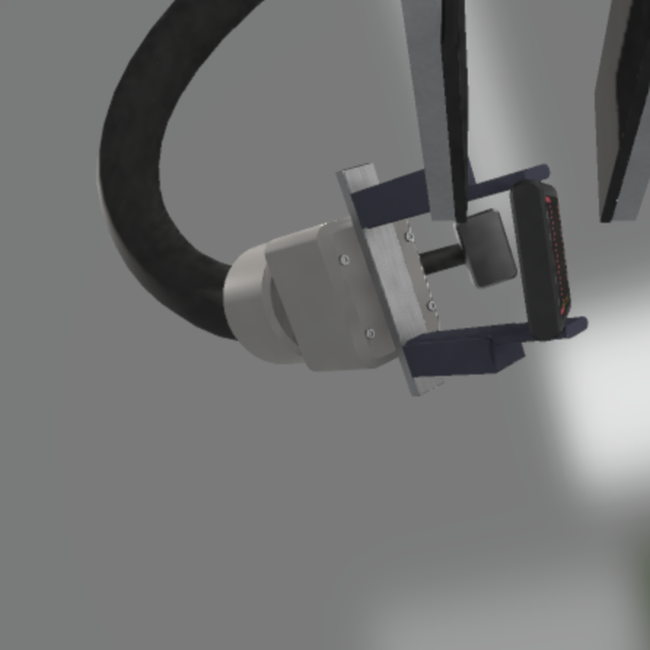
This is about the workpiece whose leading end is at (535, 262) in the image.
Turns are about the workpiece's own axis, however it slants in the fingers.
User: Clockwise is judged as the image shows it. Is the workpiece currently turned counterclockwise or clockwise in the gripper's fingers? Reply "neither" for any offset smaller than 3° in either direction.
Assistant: Clockwise
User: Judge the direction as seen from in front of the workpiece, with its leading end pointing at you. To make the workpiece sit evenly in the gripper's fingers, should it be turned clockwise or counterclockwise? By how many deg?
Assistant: Counterclockwise, 7°
